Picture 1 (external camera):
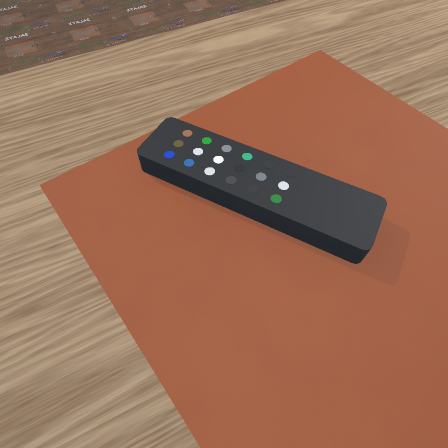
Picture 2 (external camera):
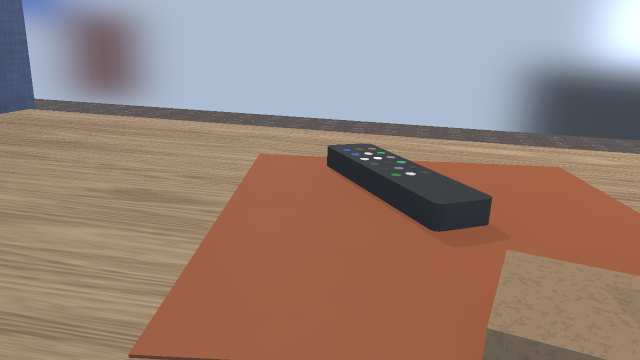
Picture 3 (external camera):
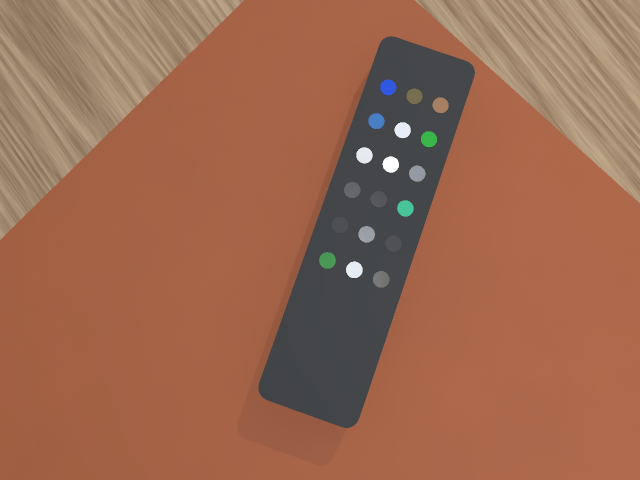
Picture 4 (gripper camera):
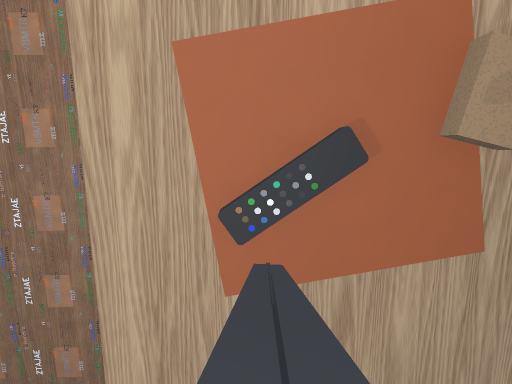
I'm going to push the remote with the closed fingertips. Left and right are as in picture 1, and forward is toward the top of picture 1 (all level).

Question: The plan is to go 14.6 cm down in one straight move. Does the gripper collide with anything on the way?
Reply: No.
